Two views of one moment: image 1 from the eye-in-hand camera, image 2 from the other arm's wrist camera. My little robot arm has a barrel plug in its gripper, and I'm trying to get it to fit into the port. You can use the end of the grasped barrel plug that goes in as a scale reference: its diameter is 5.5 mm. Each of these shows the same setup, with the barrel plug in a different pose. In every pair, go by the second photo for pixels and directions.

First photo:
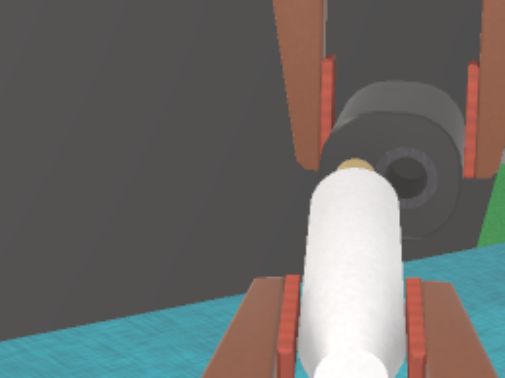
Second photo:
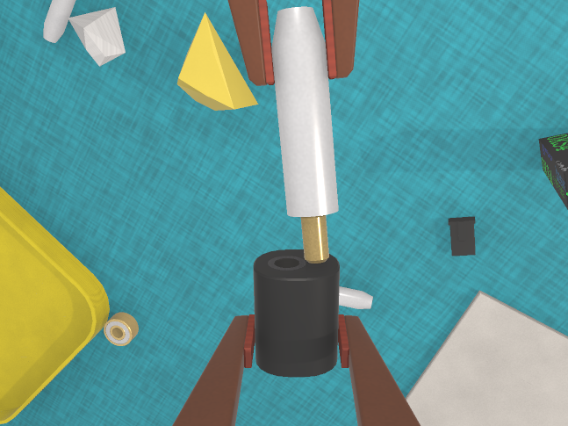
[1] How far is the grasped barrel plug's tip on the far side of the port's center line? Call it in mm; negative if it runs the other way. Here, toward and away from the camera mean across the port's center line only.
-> 0.0
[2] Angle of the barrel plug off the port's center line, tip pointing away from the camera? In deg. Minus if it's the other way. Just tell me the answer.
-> -8.2
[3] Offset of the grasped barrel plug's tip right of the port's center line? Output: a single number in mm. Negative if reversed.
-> +6.7
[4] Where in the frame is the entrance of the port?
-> (286, 263)
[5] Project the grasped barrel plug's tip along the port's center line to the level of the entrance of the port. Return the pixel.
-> (317, 263)
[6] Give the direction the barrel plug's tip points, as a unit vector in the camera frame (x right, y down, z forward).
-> [0.09, 0.97, 0.21]

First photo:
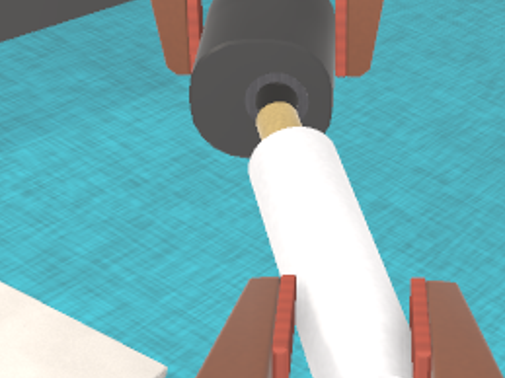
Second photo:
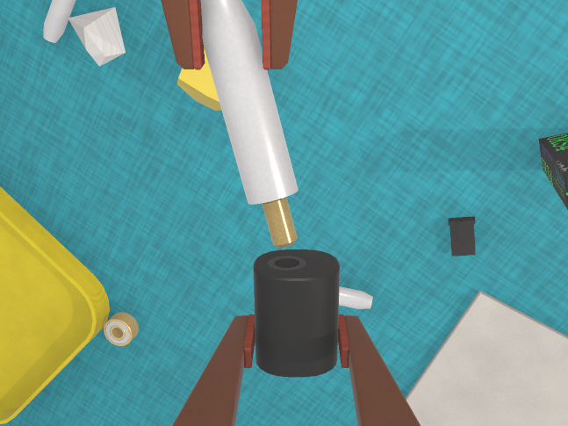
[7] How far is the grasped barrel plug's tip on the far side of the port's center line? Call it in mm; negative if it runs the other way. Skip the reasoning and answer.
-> 0.0
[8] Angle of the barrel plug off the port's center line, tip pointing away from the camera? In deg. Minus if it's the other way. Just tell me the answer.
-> -6.8
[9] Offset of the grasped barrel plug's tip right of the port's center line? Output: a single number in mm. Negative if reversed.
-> -0.1
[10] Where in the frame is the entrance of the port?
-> (286, 263)
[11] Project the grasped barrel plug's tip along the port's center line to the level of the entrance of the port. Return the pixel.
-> (286, 263)
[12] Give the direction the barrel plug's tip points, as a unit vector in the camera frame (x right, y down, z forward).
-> [0.25, 0.94, 0.24]

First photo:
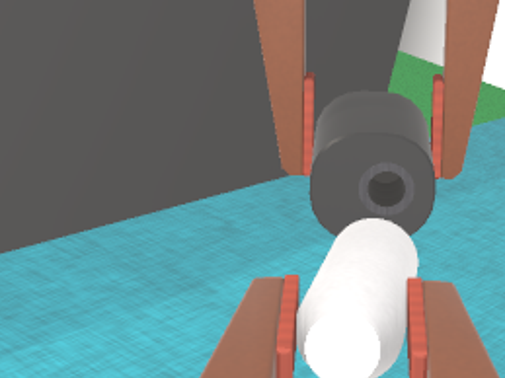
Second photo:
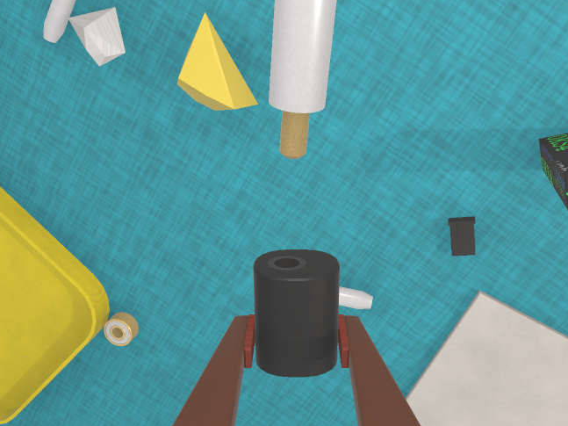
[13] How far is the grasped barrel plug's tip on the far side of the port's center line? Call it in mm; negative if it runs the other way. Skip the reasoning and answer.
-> -0.6
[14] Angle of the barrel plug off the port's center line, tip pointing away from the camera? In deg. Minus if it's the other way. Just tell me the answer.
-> +10.8
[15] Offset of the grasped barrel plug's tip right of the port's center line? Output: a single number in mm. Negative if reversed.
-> +1.3
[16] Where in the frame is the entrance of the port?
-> (286, 263)
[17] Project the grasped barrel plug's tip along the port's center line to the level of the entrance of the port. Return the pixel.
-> (292, 264)
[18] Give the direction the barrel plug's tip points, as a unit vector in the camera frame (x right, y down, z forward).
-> [-0.08, 0.85, 0.52]
